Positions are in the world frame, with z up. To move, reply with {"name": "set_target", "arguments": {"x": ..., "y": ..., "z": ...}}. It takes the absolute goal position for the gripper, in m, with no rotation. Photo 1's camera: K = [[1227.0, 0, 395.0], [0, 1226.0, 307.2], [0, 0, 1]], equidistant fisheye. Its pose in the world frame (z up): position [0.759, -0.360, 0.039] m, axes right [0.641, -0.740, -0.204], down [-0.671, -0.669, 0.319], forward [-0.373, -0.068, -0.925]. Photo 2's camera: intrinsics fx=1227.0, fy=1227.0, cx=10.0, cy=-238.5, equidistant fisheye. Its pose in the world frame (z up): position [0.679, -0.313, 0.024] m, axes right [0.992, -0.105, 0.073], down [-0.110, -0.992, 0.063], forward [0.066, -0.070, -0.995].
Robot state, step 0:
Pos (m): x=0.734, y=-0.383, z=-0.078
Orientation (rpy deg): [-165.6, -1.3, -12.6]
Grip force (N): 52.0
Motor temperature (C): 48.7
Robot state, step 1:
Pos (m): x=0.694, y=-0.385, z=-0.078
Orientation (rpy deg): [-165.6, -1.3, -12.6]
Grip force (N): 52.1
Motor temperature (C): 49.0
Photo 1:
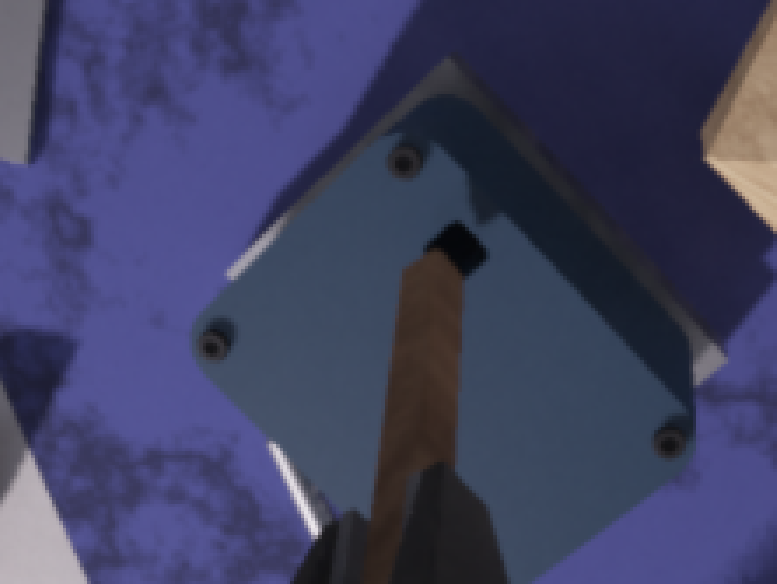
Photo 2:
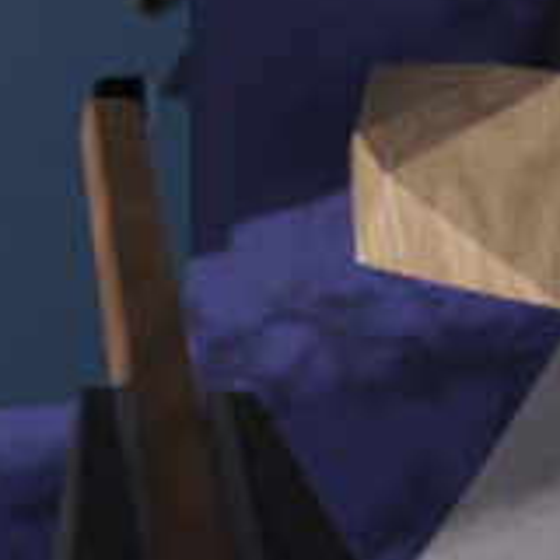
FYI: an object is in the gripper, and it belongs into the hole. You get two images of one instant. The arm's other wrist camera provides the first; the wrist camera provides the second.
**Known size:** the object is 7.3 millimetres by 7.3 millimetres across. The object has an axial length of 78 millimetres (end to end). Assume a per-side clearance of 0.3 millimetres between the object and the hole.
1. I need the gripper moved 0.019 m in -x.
{"name": "set_target", "arguments": {"x": 0.675, "y": -0.385, "z": -0.078}}
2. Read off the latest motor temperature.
49.0 C
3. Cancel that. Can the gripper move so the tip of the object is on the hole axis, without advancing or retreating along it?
{"name": "set_target", "arguments": {"x": 0.697, "y": -0.386, "z": -0.078}}
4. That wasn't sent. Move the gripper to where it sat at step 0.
{"name": "set_target", "arguments": {"x": 0.734, "y": -0.383, "z": -0.078}}
